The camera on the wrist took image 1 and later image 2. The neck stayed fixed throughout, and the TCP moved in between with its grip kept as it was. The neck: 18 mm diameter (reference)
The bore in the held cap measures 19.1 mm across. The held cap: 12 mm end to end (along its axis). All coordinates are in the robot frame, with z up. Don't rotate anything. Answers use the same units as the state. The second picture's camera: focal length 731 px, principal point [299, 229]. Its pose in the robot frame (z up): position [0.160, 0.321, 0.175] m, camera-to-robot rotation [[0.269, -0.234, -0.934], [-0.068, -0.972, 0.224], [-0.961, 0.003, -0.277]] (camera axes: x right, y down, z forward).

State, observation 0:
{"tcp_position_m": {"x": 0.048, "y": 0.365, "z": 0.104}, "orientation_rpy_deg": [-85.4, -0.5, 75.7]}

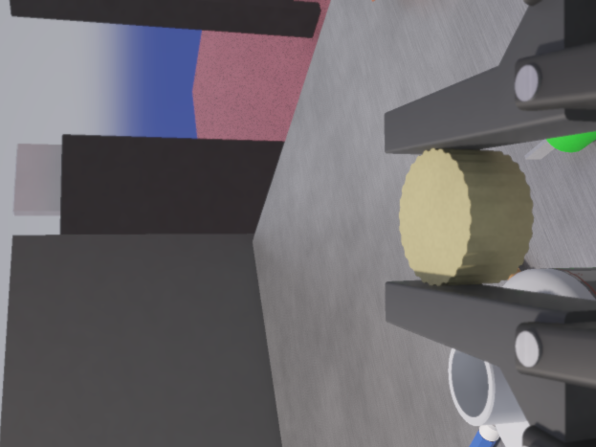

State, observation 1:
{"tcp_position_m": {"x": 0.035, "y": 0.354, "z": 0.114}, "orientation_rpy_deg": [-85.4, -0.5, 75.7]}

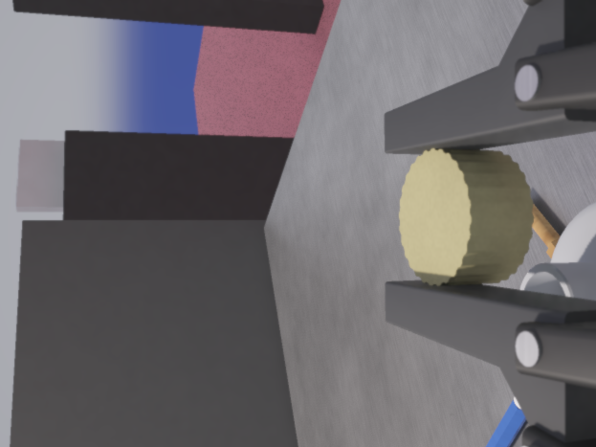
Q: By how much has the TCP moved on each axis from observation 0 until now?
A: {"x": -0.013, "y": -0.011, "z": 0.010}

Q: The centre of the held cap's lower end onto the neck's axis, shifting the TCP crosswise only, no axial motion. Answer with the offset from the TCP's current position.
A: {"x": -0.004, "y": -0.017, "z": 0.000}

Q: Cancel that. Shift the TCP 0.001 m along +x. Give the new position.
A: {"x": 0.036, "y": 0.354, "z": 0.114}
